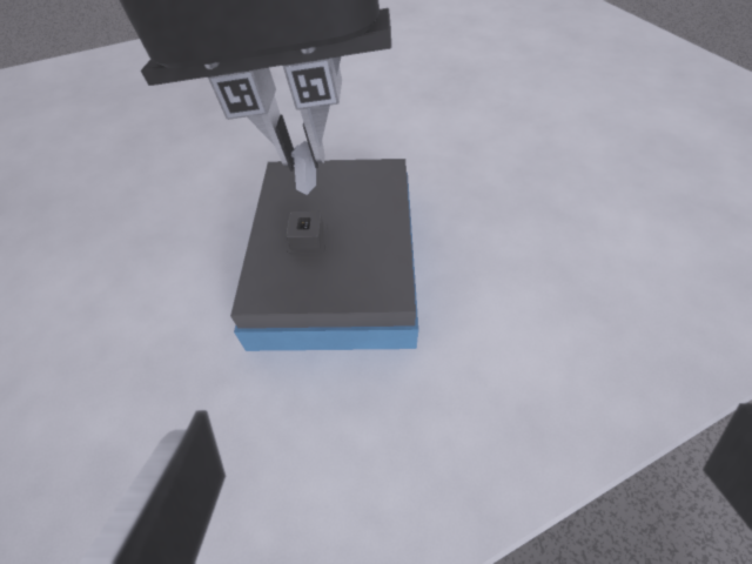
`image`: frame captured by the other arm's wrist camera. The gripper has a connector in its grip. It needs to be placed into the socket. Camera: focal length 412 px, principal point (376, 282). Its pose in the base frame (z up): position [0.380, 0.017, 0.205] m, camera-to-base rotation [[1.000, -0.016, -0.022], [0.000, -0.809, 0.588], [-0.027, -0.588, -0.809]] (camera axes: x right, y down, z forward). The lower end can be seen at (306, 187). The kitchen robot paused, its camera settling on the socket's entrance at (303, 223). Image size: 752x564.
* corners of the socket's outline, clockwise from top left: (298, 217), (311, 217), (309, 229), (296, 229)
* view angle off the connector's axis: 43°
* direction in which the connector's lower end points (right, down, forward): [-0.11, 0.51, 0.85]
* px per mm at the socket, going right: 1.9
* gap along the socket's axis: 22.3 mm
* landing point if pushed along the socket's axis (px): (313, 219)
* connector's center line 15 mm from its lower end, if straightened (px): (301, 162)

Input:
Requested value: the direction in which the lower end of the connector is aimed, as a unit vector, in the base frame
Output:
[-0.14, 0.09, -0.99]

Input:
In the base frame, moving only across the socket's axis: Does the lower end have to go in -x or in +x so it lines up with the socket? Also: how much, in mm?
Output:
4.7 mm -x

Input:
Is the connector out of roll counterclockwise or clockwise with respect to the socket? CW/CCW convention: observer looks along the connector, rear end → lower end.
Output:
clockwise

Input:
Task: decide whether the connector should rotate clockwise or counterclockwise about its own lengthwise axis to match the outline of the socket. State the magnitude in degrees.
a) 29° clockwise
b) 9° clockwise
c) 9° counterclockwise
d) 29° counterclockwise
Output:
d

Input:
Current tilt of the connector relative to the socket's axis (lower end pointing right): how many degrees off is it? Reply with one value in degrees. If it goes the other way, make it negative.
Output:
-6

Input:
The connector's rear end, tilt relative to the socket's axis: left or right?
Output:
right

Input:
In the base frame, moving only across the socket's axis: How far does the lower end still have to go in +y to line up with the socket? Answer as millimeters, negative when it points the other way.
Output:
-3.0

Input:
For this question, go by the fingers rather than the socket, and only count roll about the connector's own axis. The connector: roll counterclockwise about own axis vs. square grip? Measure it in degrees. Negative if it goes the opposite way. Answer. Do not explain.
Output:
-31

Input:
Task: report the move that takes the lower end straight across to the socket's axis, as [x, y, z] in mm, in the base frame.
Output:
[-4.7, -3.0, 0.0]

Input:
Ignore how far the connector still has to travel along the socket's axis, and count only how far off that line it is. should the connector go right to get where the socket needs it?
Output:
no

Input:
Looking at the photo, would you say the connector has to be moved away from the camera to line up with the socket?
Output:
No

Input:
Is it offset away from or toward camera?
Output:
Away

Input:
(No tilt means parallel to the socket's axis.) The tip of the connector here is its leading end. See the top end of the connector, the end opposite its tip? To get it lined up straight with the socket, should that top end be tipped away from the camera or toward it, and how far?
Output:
Away from the camera, 7 degrees.

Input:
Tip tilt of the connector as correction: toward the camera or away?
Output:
As correction, the tip should be tilted 7° toward the camera.
